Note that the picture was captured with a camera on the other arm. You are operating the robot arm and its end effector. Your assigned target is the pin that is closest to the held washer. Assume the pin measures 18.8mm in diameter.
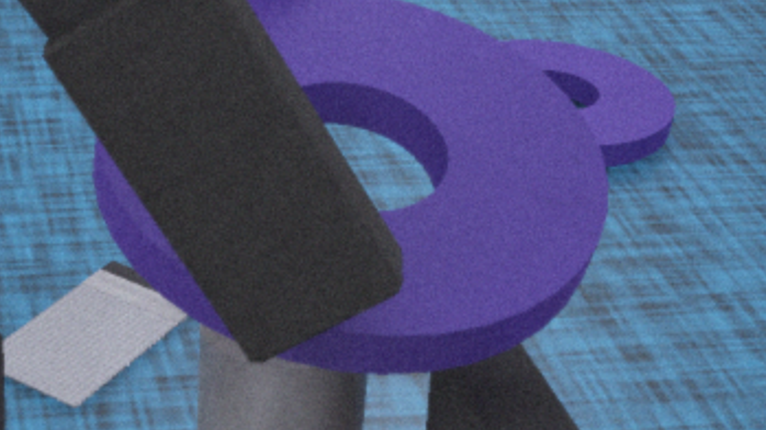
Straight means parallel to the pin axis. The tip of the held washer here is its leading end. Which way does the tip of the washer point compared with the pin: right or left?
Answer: Left
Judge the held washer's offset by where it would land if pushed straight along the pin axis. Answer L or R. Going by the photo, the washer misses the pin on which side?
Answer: R
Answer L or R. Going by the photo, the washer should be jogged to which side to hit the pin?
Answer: L
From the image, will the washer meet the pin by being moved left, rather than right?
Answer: Yes
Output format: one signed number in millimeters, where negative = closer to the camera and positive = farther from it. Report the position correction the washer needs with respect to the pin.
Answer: 2.2
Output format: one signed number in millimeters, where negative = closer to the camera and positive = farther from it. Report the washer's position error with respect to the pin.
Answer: -2.2
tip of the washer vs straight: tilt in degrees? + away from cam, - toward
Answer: +20°
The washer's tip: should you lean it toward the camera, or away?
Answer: toward
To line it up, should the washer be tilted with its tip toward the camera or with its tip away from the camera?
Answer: Tilt it 20° with its tip toward the camera.
